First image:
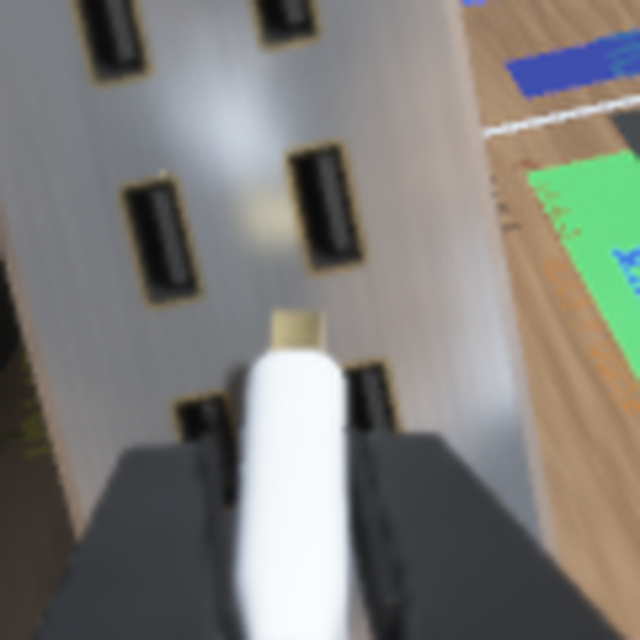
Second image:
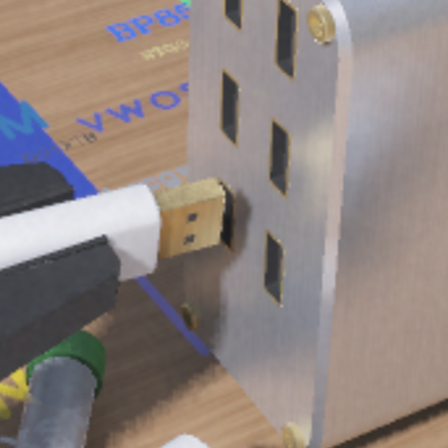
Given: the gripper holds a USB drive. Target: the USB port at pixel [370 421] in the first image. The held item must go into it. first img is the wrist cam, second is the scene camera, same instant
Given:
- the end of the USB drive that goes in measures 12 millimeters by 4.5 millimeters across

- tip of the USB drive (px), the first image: (299, 368)
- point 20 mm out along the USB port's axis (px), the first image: (398, 531)
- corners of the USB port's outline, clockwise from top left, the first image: (333, 371), (384, 361), (406, 471), (356, 481)
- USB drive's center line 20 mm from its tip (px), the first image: (295, 481)
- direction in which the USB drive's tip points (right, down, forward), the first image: [0.14, -0.38, 0.91]
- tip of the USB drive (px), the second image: (217, 210)
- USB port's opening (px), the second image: (273, 268)
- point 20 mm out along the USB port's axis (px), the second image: (168, 306)
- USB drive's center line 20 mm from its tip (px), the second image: (103, 239)
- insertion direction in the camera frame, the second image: [0.87, -0.27, 0.42]
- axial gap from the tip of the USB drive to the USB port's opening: 0.008 m
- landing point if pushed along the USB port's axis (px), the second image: (258, 196)
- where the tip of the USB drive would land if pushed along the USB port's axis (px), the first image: (291, 329)
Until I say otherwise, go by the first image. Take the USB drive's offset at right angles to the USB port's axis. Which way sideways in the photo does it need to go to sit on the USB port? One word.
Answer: right
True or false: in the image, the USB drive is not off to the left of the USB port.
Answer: False
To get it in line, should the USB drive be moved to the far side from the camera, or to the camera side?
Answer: To the far side from the camera, 12 mm.
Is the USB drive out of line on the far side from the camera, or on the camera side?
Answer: On the camera side, 12 mm.
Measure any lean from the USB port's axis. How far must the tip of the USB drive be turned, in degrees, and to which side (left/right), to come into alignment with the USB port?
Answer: 6 degrees, left
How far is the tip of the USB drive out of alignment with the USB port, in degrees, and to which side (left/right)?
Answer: 6 degrees, right
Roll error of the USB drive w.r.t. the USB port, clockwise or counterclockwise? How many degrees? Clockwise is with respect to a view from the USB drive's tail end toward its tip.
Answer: 9° clockwise
